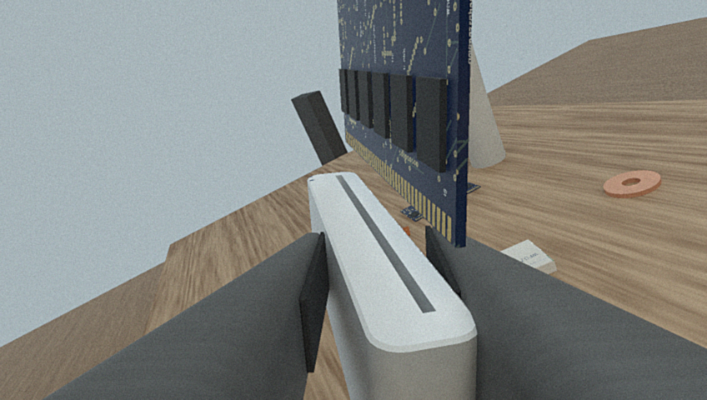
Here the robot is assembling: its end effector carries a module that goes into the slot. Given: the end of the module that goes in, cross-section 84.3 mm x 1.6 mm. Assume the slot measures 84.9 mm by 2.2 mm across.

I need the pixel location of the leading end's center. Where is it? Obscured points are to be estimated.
[382, 174]

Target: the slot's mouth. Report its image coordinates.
[366, 218]

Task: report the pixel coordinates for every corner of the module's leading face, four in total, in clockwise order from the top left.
[346, 143], [351, 143], [459, 242], [449, 243]

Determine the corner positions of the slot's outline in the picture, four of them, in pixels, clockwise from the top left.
[335, 176], [342, 176], [432, 306], [419, 308]

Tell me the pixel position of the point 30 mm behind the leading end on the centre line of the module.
[376, 32]

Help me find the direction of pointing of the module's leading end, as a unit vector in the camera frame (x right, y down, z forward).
[0.05, 0.95, 0.31]

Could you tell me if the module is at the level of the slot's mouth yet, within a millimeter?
no

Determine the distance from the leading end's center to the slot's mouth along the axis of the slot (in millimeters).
11 mm

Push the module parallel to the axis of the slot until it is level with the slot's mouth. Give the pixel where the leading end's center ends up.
[383, 221]

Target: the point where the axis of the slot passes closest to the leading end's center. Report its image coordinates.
[364, 172]

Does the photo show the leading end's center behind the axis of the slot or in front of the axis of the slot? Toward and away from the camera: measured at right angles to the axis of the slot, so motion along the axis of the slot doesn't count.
in front

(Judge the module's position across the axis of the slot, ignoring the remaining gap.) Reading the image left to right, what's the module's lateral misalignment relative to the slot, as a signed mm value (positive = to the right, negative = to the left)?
+4 mm

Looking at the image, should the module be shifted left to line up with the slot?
Yes

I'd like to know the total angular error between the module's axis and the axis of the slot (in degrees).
0°

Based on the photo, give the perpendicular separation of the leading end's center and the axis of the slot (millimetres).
5 mm
